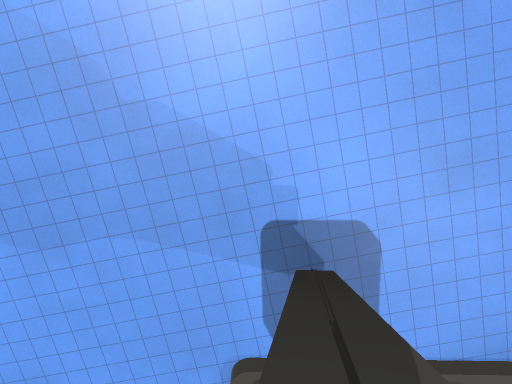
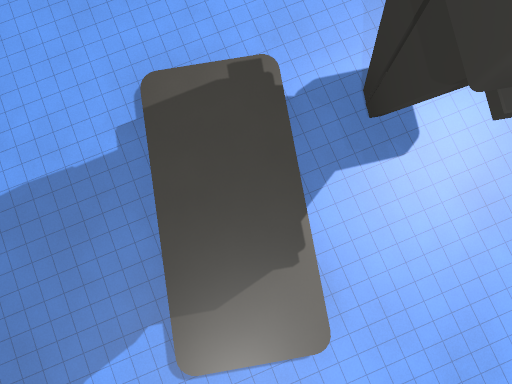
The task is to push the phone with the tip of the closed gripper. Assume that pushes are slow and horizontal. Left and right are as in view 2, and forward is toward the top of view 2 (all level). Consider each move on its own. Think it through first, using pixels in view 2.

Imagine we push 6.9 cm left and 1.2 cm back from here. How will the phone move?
Center of mass: [231, 205]
Path: [371, 104] to [234, 126]
Looking along the push, its line passes 3.9 cm right of the center of mass.
Pushing on the right turns it counterclockwise.
Answer: It slides, and turns counterclockwise by about 15° (seen from above).

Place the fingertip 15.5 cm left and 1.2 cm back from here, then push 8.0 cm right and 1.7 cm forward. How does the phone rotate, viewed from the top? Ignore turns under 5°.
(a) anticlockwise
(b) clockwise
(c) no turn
Center of mass: [231, 205]
Path: [62, 127] to [223, 95]
Looking along the push, its line passes 5.6 cm left of the center of mass.
Pushing on the left turns it clockwise.
Answer: b
